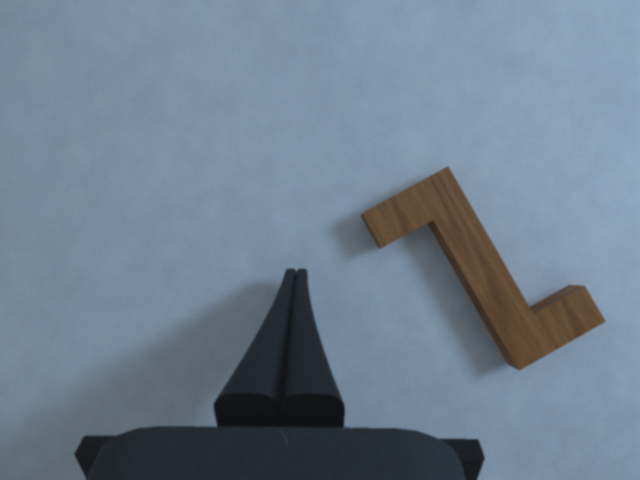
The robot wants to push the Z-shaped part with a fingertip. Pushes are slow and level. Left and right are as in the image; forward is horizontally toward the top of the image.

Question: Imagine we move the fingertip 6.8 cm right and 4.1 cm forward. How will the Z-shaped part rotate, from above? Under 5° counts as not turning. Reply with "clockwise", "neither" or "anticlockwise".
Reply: clockwise
